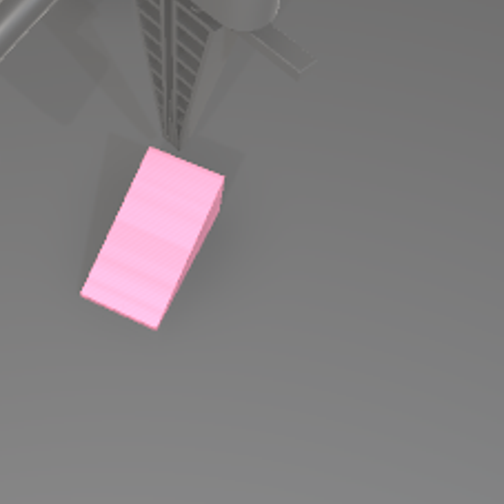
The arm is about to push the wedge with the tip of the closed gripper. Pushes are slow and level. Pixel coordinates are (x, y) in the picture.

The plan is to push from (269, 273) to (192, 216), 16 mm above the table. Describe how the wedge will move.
It slides, and turns counterclockwise by about 15° (seen from above).
